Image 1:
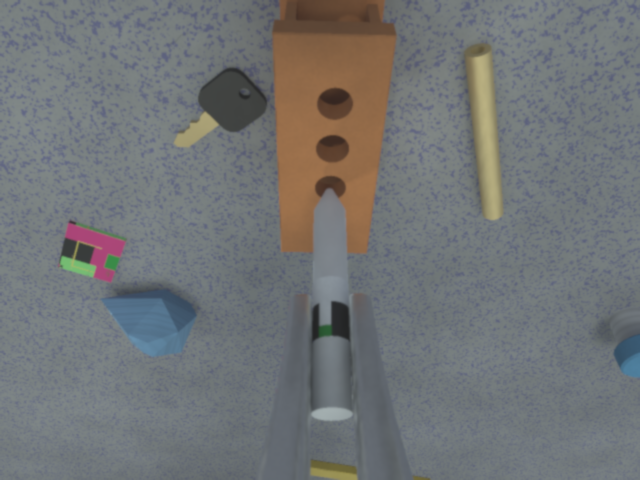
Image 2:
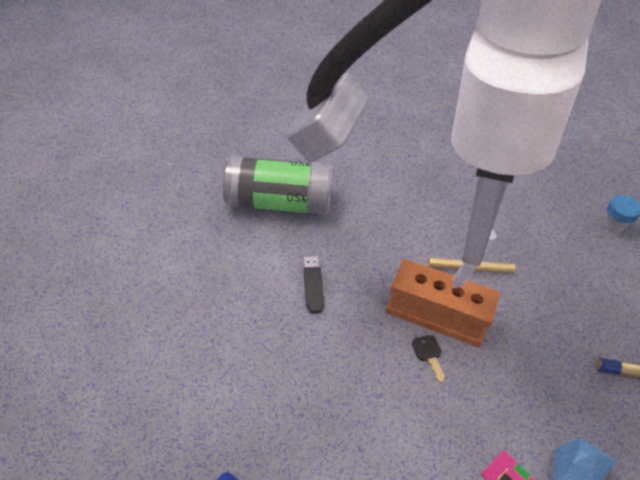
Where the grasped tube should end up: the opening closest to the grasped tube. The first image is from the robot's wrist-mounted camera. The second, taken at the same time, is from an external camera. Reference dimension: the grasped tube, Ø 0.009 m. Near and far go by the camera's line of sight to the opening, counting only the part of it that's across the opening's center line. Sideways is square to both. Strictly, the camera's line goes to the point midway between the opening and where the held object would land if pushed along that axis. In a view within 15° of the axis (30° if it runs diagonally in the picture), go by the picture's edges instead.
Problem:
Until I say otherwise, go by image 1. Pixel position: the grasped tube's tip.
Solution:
(329, 191)
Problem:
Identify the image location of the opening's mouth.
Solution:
(330, 188)
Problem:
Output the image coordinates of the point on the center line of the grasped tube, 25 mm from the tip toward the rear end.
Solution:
(330, 261)
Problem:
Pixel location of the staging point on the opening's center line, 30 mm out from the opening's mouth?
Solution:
(331, 261)
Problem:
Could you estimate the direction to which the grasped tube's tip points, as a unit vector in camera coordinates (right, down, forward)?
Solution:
[0.00, -0.80, 0.60]
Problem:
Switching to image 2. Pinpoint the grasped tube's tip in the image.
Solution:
(455, 286)
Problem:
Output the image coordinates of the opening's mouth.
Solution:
(458, 291)
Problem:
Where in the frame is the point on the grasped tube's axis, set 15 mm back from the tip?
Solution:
(462, 275)
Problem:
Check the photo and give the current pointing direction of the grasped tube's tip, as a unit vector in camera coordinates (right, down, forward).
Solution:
[-0.16, 0.59, 0.79]
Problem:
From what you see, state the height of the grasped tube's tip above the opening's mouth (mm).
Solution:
5.3
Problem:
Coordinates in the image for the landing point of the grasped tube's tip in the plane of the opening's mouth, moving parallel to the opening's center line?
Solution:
(453, 290)
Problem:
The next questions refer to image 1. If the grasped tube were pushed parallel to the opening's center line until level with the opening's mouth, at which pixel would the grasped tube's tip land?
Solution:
(329, 179)
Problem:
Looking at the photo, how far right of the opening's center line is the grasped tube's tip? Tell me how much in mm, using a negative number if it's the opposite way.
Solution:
-0.3
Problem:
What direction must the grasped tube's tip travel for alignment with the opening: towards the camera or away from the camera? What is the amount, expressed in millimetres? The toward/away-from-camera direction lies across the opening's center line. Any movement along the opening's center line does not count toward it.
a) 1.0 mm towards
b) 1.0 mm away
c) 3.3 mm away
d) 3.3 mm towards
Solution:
c
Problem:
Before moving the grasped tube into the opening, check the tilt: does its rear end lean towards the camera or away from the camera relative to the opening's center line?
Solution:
Away
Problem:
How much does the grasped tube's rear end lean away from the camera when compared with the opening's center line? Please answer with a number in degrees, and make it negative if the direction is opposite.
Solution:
7.7
